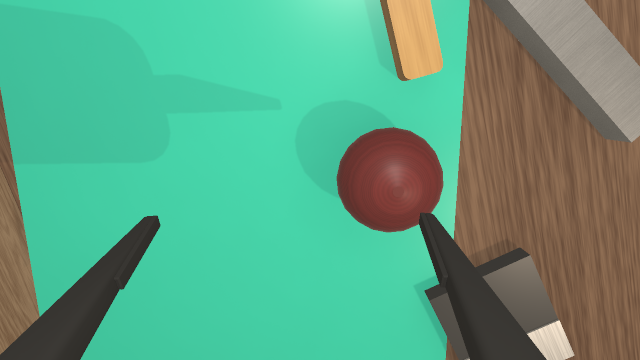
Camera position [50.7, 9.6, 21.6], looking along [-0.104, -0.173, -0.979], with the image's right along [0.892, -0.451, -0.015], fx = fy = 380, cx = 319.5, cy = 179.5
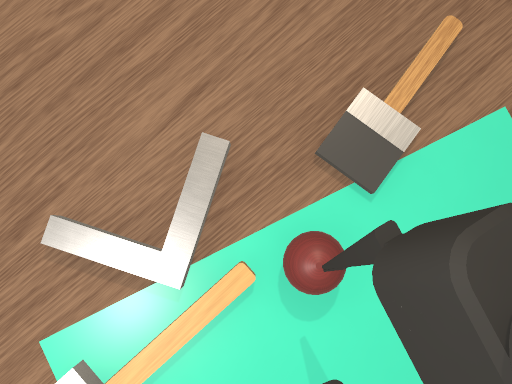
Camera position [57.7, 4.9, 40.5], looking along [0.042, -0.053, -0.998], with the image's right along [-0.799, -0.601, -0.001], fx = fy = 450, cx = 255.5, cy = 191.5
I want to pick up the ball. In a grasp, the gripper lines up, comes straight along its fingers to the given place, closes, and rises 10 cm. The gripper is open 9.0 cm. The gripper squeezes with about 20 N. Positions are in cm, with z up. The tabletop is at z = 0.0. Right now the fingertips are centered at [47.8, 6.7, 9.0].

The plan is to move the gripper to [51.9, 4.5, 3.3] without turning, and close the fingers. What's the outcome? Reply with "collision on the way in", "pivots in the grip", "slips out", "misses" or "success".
success

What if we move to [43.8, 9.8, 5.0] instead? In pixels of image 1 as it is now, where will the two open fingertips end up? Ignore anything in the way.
[85, 170] and [286, 167]

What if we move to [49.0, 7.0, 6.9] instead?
[202, 183] and [429, 180]

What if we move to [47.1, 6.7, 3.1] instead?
[197, 190] and [377, 188]

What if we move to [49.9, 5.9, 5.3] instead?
[244, 188] and [448, 186]

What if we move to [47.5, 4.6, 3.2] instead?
[224, 223] and [402, 221]

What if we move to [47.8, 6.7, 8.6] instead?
[164, 216] and [416, 213]

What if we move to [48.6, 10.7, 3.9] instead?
[174, 103] and [371, 100]
